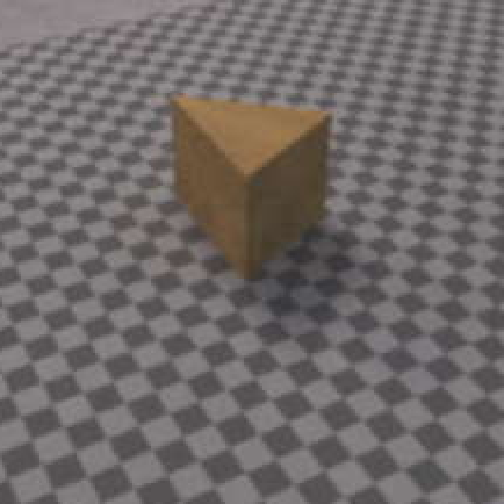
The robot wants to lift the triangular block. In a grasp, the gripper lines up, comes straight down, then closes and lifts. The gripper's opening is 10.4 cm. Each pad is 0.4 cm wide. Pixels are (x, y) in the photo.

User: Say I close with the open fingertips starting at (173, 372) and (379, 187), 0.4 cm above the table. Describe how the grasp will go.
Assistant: The fingers miss it, and close on air.
